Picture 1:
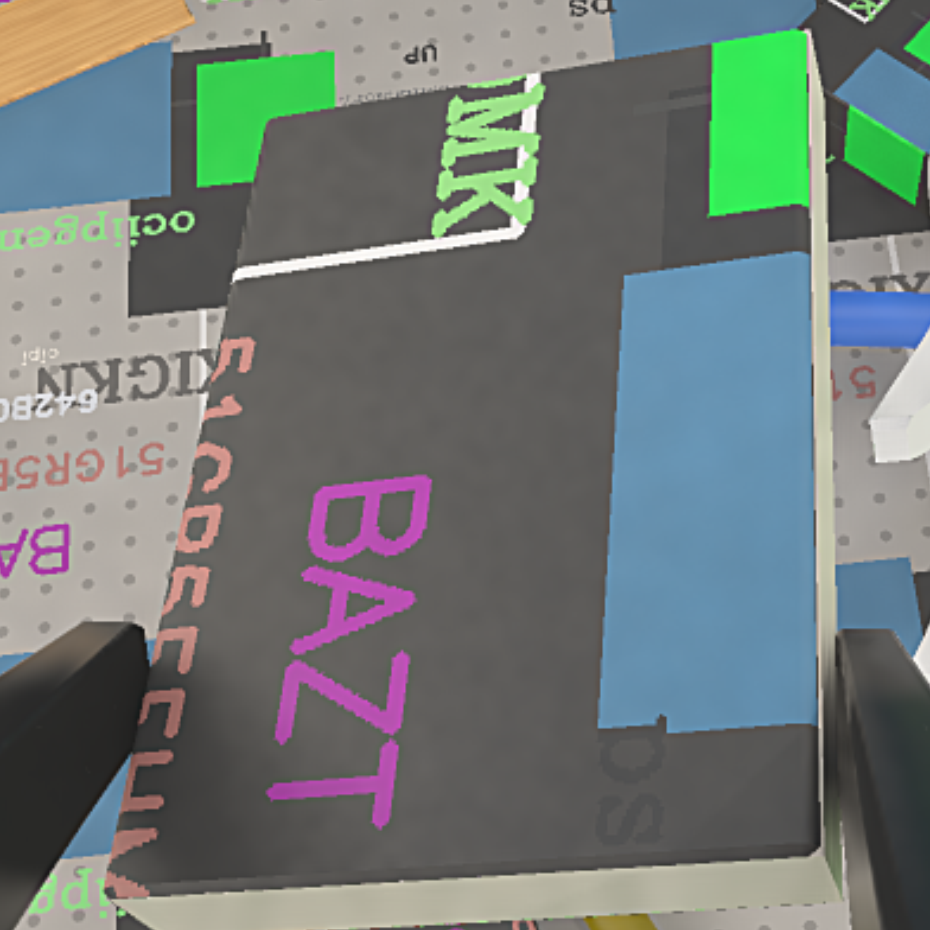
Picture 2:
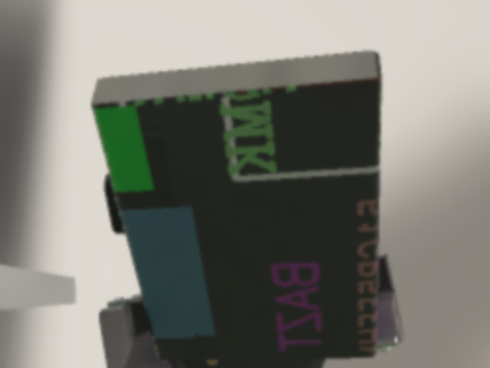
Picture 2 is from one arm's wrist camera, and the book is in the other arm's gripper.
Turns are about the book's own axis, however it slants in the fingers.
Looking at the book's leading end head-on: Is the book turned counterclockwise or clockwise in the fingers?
clockwise
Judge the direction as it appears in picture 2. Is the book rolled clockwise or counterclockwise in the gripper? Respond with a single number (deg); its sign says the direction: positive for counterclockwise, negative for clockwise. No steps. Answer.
-11.5
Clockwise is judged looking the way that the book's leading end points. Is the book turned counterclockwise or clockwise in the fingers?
counterclockwise
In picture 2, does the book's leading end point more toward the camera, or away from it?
toward
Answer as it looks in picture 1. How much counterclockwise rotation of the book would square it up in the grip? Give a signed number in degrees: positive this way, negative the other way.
-11.5
